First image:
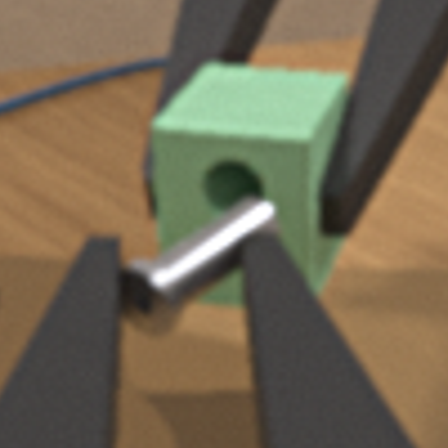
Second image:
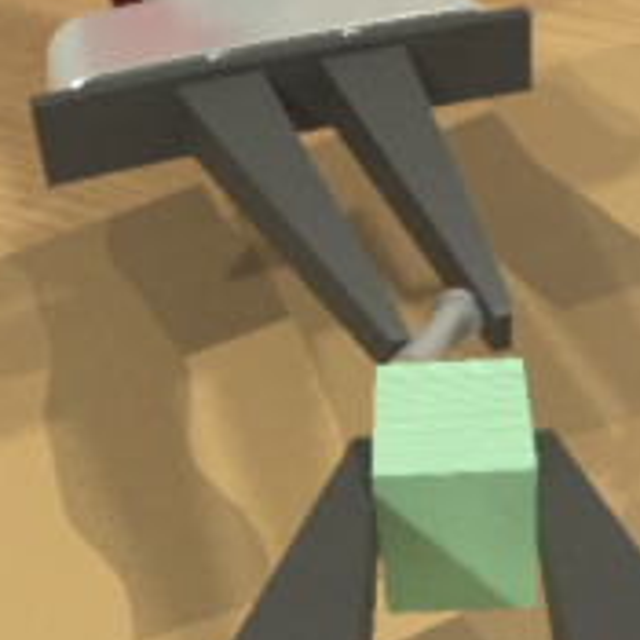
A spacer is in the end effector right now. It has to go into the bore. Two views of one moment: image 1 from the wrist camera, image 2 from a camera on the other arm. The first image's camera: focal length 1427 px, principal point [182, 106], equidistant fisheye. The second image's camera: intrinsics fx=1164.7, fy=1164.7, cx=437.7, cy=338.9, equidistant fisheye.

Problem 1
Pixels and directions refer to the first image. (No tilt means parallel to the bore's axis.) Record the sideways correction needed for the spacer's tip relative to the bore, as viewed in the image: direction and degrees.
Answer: Left, 23.3°
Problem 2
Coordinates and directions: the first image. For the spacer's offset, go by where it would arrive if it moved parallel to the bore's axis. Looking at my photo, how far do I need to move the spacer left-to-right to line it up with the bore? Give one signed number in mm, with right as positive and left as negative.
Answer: -6.0 mm
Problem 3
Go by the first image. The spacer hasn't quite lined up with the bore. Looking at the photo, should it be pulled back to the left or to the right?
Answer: It should be pulled back to the left.
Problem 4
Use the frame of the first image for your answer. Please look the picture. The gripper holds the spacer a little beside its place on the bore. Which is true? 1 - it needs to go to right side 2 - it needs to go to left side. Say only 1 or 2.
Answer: 2
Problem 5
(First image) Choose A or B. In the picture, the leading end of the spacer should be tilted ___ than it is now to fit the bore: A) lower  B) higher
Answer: A
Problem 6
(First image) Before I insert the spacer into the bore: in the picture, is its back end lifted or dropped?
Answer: Dropped
